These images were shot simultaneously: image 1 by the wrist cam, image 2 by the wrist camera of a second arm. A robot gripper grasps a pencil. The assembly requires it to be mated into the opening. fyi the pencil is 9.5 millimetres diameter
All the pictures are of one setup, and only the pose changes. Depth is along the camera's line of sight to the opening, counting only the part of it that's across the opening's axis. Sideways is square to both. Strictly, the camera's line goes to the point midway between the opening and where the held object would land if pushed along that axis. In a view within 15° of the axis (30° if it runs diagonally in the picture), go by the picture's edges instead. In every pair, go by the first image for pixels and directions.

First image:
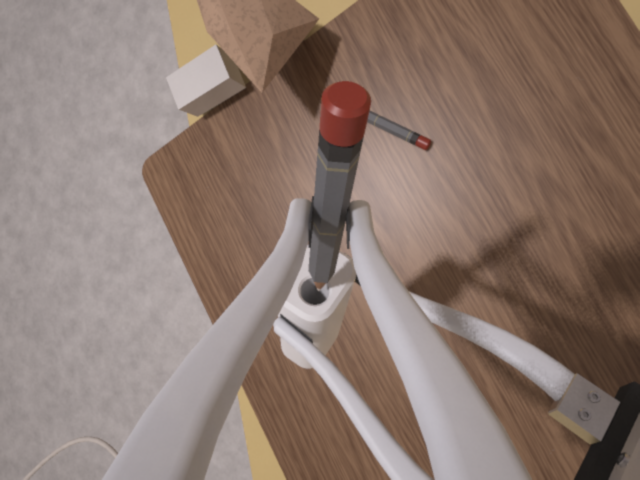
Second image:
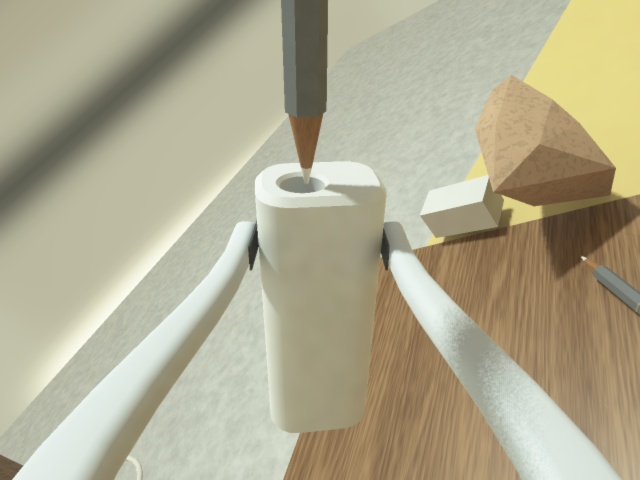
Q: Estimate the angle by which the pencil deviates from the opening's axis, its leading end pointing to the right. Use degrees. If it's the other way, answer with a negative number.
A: 0

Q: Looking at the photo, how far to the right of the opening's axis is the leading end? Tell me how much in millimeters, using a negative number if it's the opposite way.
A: 1.5

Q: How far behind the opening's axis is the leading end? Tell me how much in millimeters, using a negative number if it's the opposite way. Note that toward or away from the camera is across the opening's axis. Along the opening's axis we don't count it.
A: 0.3

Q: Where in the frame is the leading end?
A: [318, 289]

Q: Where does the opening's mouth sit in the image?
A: [314, 290]

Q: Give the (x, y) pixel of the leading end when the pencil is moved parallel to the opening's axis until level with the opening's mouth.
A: [318, 289]

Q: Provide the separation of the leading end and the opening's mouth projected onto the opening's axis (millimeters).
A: 0.2 mm

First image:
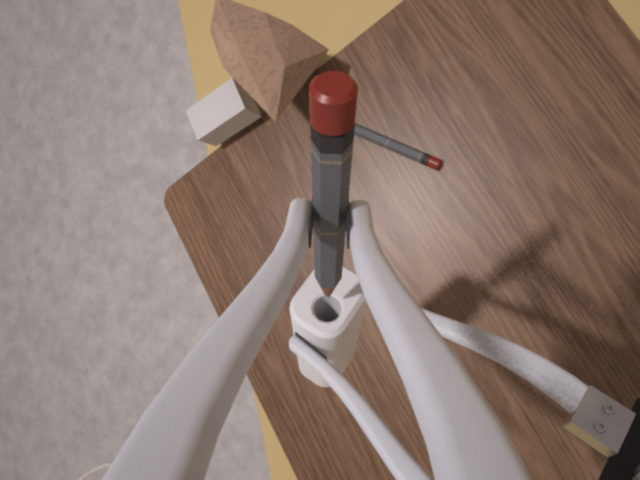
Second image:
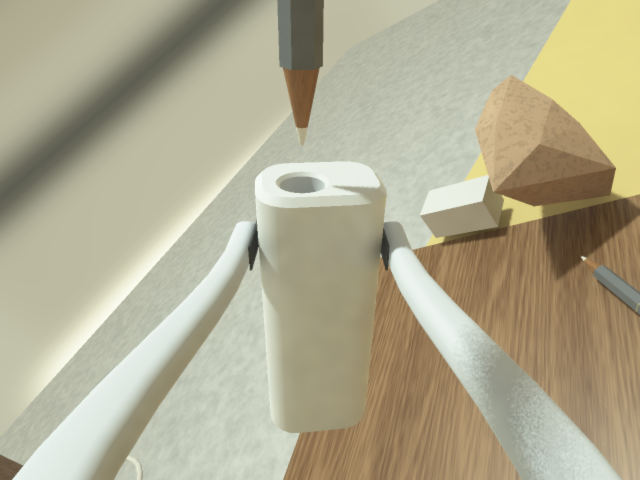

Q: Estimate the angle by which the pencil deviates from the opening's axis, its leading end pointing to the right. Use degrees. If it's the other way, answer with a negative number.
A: 0

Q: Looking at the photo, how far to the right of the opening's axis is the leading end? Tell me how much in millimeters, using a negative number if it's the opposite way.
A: 0.0

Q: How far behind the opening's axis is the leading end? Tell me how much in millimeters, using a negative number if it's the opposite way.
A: 0.0

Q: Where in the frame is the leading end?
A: [327, 298]

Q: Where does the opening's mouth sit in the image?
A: [327, 307]

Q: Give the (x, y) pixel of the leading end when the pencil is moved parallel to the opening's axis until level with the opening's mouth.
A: [327, 307]

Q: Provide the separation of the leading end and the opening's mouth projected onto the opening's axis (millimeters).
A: 9.6 mm

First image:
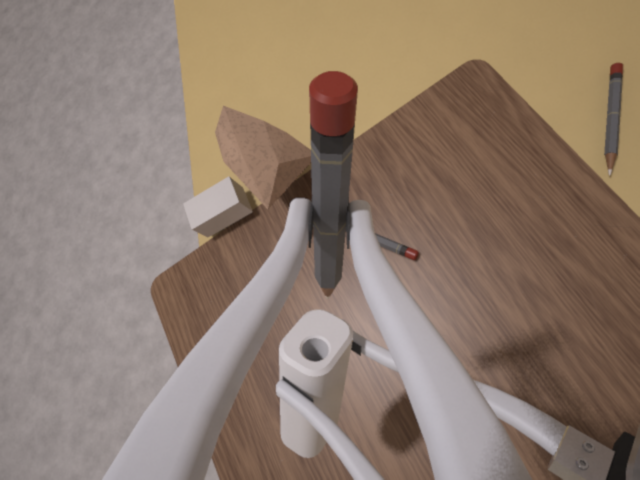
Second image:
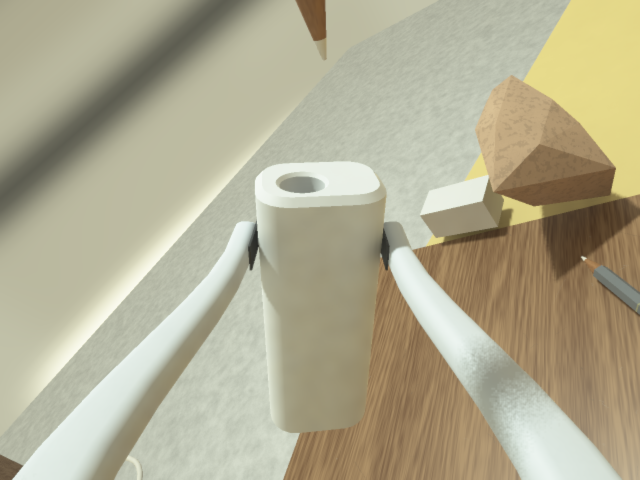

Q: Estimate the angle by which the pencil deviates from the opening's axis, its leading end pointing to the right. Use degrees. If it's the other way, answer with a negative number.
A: 2

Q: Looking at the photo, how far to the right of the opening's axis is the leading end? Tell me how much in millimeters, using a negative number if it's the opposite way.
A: 3.1

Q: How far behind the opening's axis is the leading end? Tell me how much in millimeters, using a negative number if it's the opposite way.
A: 4.0

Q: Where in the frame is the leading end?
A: [327, 298]

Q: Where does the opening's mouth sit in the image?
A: [315, 348]

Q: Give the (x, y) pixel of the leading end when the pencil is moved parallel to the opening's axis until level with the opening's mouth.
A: [323, 341]

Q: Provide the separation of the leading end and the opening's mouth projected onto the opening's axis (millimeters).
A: 28.7 mm

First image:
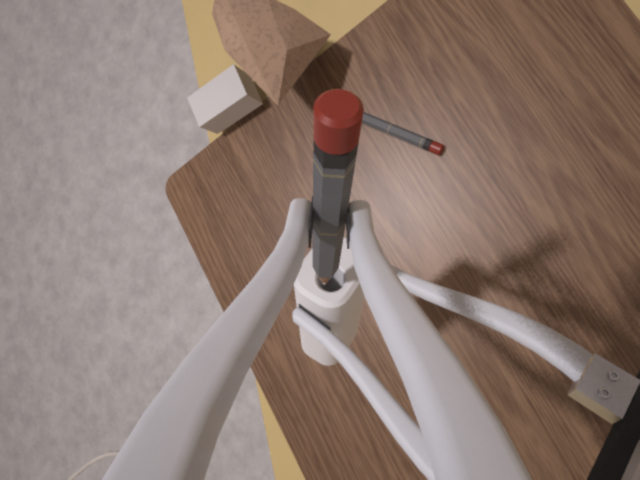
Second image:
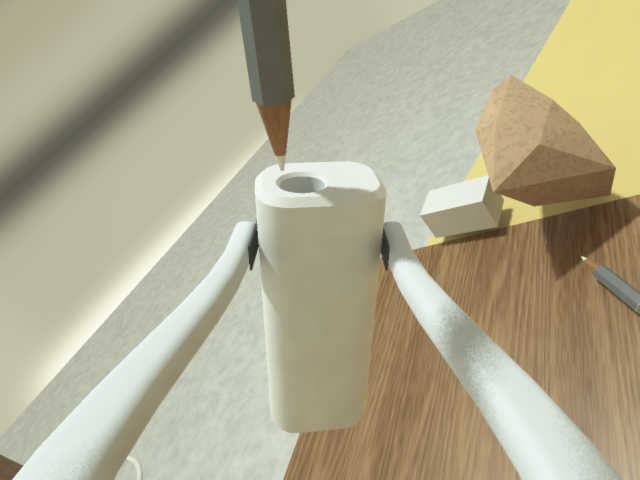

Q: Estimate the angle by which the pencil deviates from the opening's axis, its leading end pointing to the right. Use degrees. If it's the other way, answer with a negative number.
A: -1

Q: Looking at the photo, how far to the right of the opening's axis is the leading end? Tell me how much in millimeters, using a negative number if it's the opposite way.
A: -2.7

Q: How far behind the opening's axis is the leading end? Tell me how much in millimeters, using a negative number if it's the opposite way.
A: -4.1

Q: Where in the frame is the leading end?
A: [324, 283]

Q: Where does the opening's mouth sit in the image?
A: [331, 278]

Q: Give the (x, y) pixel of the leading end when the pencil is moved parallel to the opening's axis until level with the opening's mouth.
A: [324, 286]

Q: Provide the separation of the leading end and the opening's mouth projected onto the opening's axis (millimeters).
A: 3.2 mm

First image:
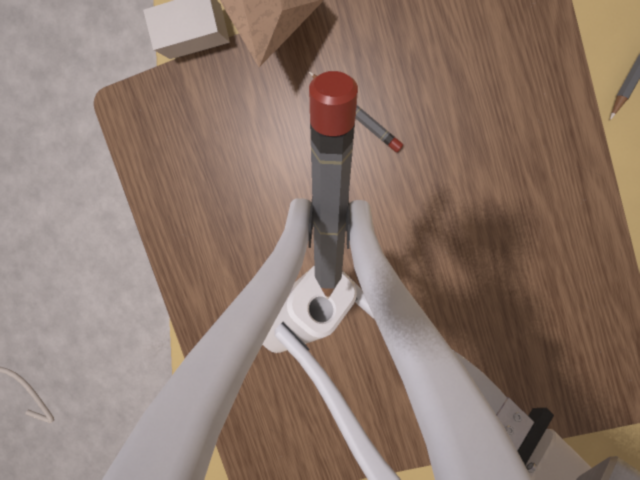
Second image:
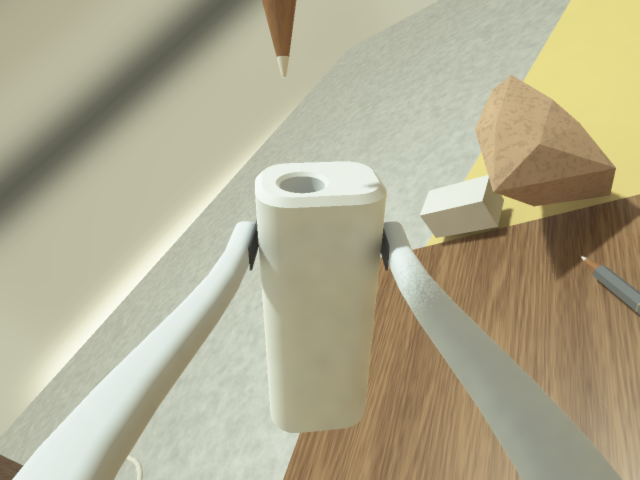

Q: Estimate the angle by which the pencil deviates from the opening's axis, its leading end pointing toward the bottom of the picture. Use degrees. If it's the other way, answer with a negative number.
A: 20

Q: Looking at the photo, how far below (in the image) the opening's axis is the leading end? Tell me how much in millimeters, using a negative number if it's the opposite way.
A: -2.7

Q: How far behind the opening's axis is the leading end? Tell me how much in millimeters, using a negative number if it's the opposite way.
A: -4.9

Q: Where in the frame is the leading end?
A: [327, 298]

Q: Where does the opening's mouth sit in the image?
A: [321, 308]

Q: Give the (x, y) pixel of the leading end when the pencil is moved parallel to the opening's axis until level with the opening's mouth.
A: [309, 308]

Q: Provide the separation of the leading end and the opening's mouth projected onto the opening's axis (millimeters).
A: 24.1 mm

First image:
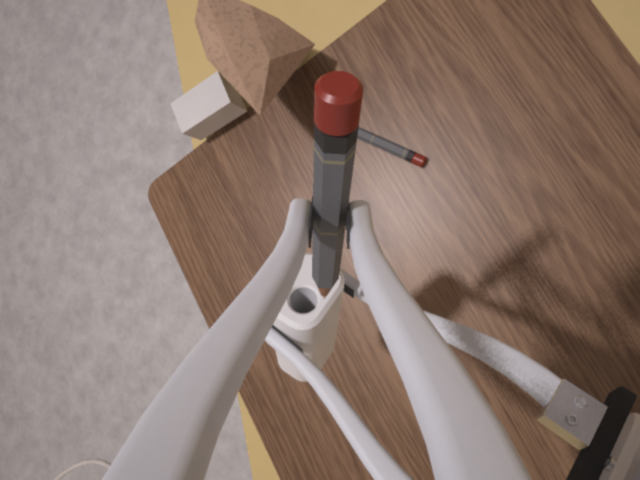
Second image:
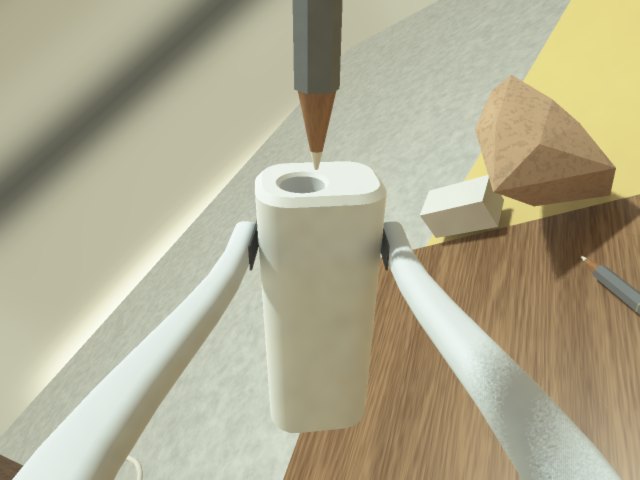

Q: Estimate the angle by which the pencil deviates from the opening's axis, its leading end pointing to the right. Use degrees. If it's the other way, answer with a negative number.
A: 0

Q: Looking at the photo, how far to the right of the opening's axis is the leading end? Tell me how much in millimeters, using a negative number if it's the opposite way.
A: 8.1

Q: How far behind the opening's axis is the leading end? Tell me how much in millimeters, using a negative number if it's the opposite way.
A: -2.2

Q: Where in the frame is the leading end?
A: [323, 298]

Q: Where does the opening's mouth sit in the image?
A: [303, 299]

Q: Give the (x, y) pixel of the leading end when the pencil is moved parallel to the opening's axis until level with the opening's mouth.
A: [323, 304]

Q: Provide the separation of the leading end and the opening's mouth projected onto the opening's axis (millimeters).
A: 6.5 mm
